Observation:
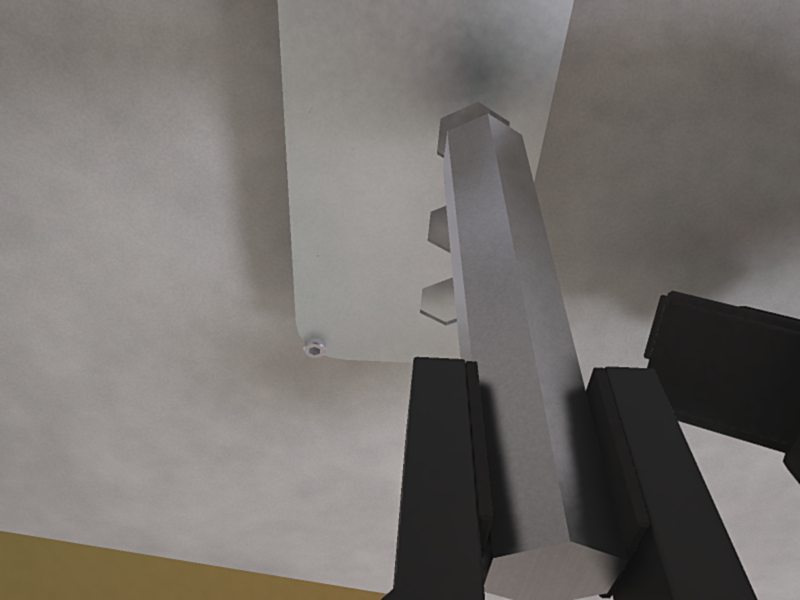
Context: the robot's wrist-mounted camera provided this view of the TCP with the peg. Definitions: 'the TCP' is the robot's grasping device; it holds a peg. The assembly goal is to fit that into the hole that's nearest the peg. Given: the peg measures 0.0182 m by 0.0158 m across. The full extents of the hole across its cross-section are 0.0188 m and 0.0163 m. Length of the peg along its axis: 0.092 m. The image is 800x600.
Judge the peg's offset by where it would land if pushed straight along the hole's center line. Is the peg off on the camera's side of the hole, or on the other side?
the camera's side
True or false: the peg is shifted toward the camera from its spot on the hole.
True
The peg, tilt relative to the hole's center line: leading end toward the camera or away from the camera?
toward
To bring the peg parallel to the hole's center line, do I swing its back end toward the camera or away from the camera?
toward
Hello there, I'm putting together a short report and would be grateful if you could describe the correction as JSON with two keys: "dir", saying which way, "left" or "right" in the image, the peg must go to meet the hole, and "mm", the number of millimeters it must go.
{"dir": "left", "mm": 1}
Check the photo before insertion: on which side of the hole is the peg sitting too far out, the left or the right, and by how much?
The right, 1 mm
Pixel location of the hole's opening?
[472, 138]
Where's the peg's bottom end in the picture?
[481, 151]
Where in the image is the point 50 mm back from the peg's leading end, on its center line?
[510, 321]
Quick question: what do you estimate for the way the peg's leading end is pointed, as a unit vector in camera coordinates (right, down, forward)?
[-0.01, -0.70, 0.71]
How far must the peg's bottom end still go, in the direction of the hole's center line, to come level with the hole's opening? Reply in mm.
17 mm
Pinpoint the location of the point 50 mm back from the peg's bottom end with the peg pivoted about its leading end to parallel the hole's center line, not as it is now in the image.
[507, 311]
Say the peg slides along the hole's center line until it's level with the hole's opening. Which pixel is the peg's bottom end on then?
[475, 114]
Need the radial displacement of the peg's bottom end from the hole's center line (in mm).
6 mm
